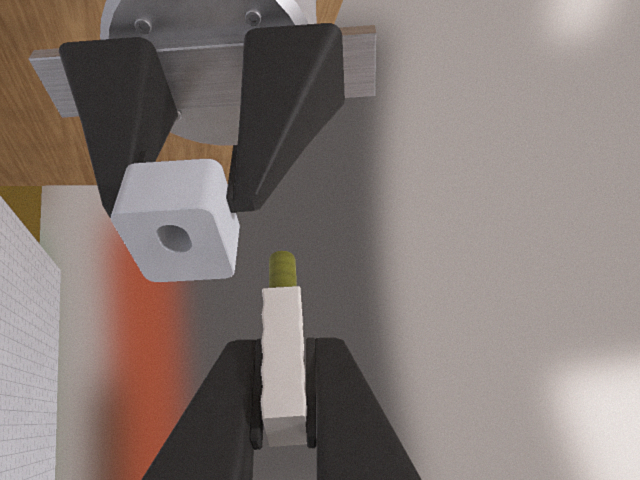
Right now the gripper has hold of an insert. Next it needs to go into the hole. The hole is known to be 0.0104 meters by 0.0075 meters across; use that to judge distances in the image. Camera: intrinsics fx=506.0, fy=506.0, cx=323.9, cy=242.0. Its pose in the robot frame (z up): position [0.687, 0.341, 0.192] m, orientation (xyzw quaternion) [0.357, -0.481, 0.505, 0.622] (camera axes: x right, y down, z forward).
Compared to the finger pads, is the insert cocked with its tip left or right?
Left
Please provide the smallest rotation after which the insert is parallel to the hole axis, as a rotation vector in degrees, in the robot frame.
[-2, -1, 2]
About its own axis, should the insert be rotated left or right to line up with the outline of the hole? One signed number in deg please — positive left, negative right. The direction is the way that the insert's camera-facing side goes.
3
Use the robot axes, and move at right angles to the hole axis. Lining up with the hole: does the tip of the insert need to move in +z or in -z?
-z
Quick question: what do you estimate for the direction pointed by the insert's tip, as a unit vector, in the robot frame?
[0.58, -0.80, 0.15]
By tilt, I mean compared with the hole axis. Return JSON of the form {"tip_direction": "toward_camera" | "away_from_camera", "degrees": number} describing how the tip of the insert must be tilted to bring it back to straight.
{"tip_direction": "toward_camera", "degrees": 2}
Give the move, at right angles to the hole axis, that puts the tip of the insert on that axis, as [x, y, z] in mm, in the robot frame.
[2.3, -4.4, -25.3]
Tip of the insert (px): [282, 262]
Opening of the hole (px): [174, 239]
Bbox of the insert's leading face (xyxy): [269, 250, 295, 273]
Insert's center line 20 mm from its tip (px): [284, 335]
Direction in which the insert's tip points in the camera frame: [-0.07, -0.75, 0.65]
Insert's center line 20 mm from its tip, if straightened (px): [279, 337]
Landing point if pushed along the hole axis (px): [282, 248]
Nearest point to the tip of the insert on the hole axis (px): [171, 253]
